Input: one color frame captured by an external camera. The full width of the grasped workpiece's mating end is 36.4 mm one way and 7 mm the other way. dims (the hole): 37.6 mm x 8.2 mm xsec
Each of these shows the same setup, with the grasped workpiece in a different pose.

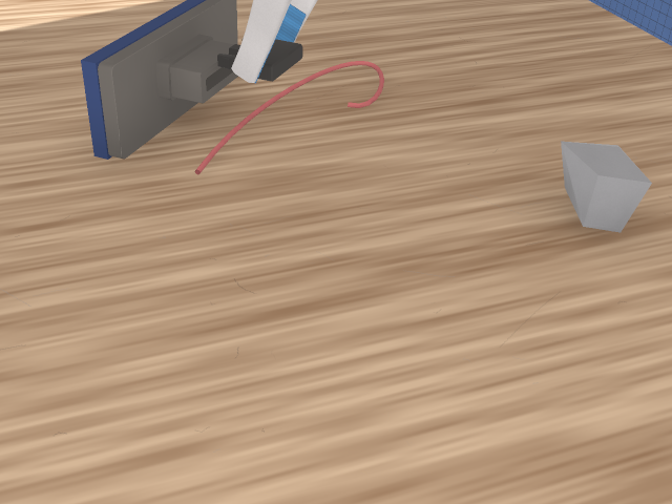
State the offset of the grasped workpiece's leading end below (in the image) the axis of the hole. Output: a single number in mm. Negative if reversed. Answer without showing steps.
-13.8

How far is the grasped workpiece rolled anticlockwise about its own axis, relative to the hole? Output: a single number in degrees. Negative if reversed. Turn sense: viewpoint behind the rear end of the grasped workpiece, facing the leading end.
0

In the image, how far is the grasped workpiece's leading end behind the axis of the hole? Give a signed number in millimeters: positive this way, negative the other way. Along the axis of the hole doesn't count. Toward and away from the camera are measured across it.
6.3
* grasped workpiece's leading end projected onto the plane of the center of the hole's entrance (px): (230, 51)

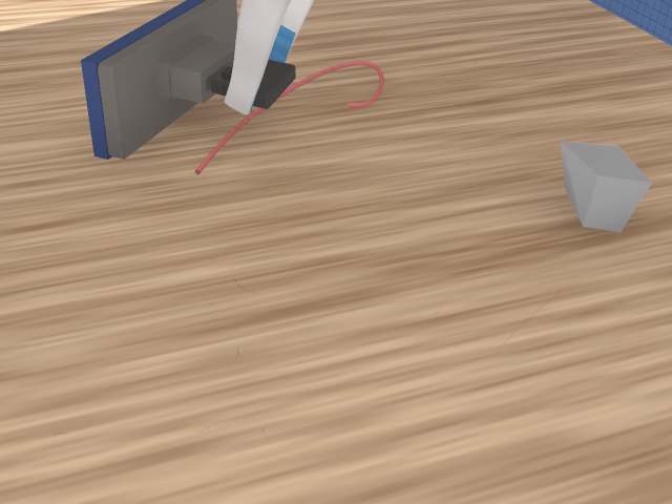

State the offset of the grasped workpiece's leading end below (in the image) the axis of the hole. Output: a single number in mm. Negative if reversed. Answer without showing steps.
-0.1

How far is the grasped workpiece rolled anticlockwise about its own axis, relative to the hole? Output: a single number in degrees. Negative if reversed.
5

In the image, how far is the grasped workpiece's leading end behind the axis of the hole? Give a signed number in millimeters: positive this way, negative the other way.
-0.5
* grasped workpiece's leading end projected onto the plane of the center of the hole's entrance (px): (221, 73)

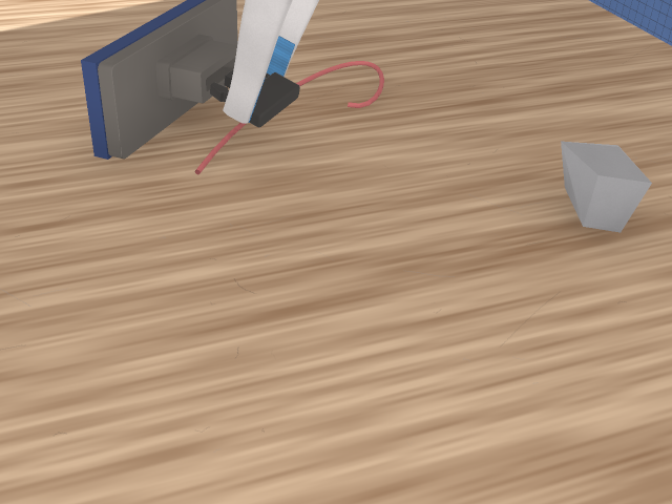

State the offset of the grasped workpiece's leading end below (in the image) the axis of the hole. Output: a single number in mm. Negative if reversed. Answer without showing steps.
1.2

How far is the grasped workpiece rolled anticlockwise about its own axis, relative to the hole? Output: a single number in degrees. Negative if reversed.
7

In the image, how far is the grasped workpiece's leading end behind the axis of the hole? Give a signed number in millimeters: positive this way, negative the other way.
-7.4
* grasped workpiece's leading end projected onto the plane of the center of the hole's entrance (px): (215, 74)

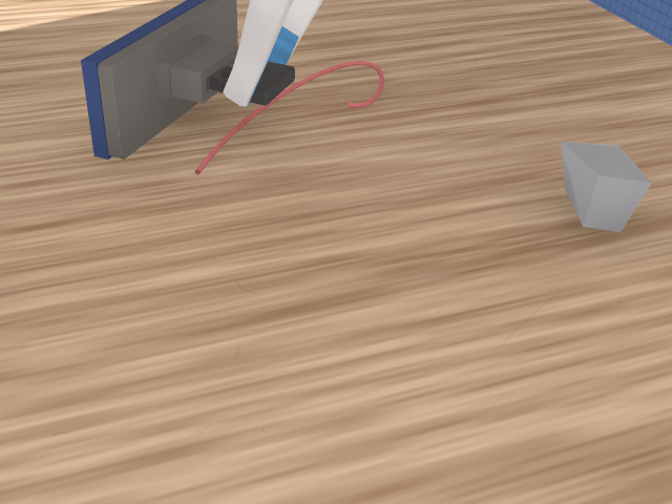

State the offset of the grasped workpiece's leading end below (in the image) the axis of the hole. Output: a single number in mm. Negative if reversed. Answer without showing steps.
-0.2

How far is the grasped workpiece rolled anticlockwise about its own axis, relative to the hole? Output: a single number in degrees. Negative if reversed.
0

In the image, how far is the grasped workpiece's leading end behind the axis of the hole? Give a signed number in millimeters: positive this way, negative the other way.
-0.4
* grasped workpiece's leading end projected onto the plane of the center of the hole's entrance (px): (221, 73)

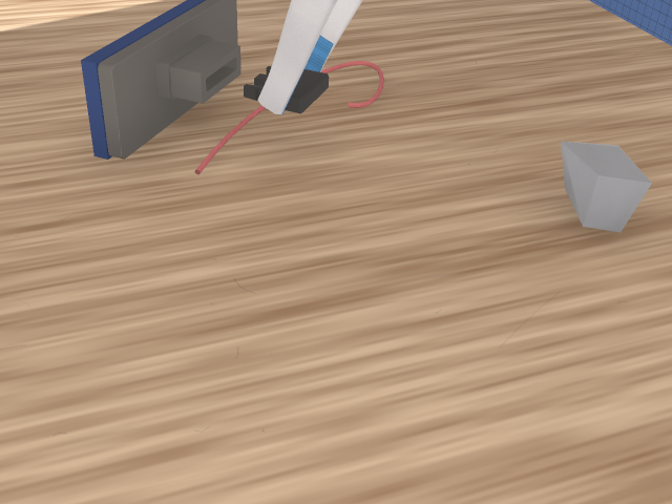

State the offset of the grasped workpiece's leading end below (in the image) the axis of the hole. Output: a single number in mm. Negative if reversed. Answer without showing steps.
0.0

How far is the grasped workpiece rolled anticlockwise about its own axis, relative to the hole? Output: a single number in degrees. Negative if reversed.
0

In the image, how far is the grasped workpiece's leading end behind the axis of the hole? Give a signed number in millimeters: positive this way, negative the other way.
0.0
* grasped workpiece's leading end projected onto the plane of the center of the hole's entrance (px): (221, 73)

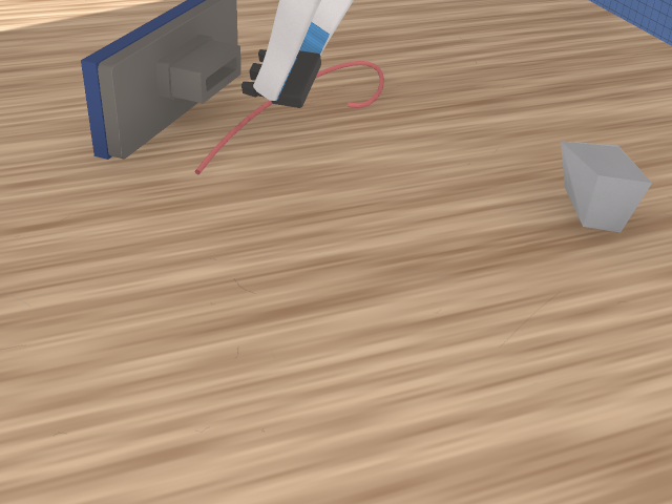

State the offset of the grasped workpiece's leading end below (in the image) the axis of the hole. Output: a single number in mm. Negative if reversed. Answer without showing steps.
-5.0

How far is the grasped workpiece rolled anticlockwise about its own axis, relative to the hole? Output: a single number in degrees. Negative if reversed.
19

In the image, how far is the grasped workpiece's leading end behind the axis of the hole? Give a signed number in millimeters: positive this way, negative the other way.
10.8
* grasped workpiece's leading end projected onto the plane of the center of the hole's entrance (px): (231, 67)
